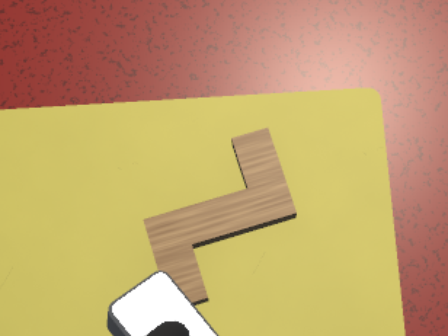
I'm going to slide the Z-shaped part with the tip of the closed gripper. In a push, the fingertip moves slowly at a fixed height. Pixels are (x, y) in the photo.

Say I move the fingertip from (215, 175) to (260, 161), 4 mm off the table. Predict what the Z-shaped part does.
It slides, and turns clockwise by about 10° (seen from above).
